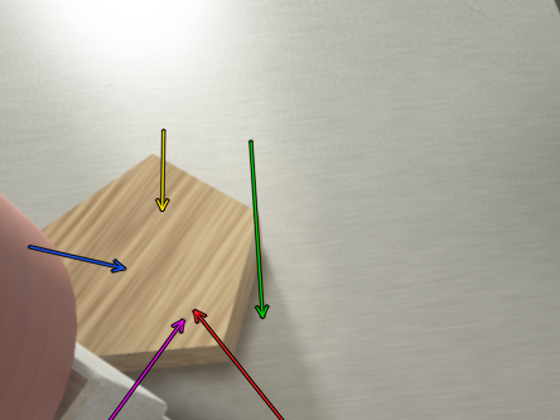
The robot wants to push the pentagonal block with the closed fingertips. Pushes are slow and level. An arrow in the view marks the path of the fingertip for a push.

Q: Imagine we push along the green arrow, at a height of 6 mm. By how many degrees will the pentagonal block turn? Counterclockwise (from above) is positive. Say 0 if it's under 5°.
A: -34
